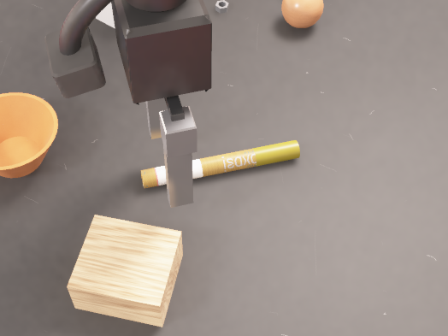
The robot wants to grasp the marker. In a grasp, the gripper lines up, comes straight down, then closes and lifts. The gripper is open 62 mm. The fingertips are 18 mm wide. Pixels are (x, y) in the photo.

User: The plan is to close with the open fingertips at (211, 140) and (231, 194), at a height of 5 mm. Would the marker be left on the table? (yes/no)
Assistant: no
